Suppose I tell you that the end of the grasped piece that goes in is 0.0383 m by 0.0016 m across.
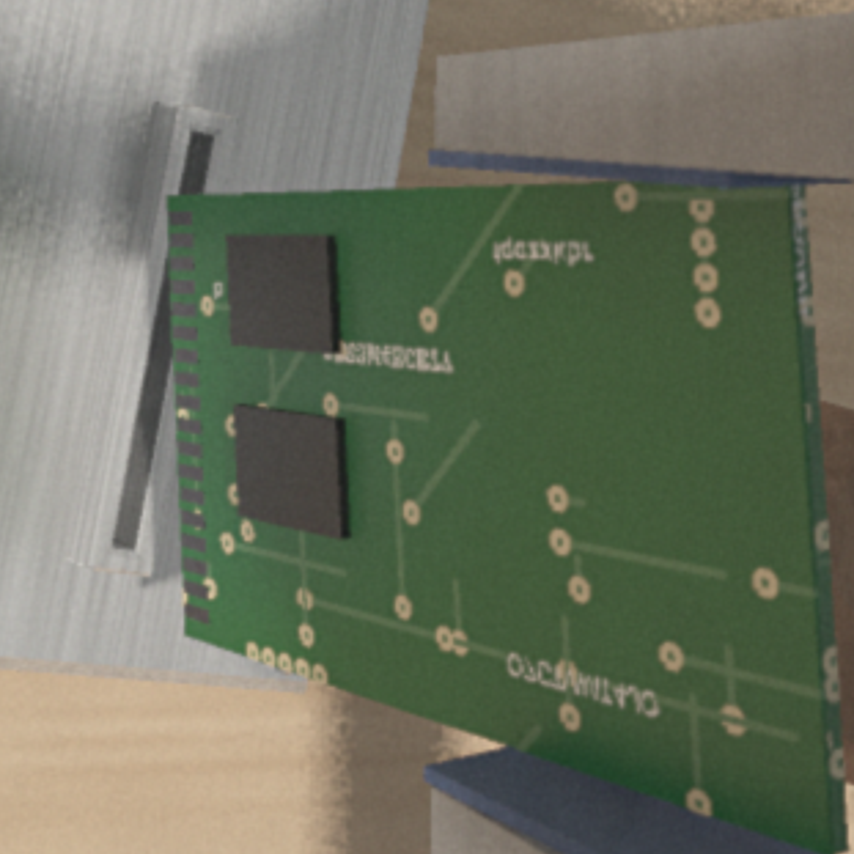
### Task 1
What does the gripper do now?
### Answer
Tilt the grasped piece's rear end 5° toward the bottom of the picture, pivoting on its tip. Twist it 13° clockwise, as seen from its rear end. Shift the grasped piece 6 mm toward the top of the picture and 2 mm away from the viewer. Then push it straight in.
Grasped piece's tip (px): (181, 412)
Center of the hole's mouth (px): (167, 339)
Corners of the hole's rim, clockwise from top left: (195, 129), (218, 135), (138, 552), (114, 549)
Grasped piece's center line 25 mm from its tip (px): (373, 442)
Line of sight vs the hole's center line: 35°
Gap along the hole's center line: 8 mm
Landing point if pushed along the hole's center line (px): (131, 397)
